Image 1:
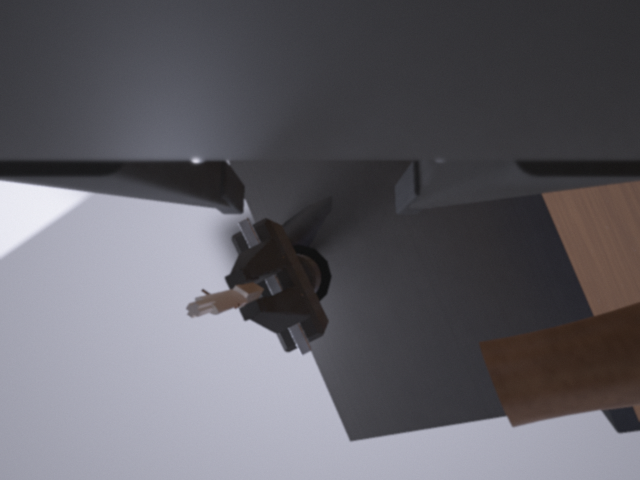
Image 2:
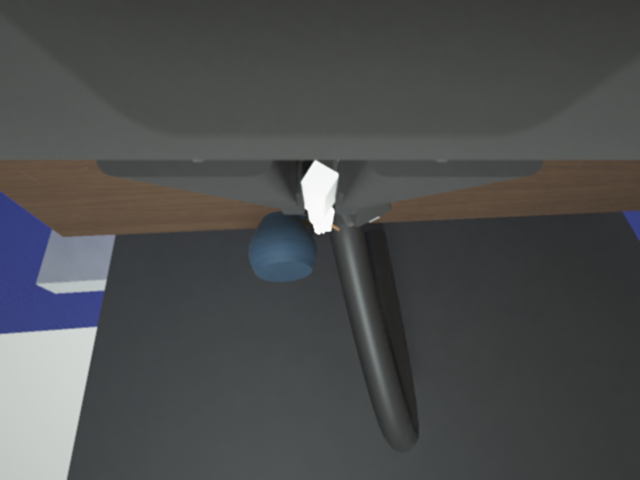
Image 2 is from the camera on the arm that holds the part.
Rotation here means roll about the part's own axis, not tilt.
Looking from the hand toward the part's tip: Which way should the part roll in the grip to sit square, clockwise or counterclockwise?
counterclockwise

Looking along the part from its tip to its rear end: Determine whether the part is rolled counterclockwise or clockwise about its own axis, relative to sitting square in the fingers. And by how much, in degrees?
31° counterclockwise

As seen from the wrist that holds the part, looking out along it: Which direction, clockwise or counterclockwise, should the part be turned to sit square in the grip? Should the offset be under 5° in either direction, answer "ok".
counterclockwise
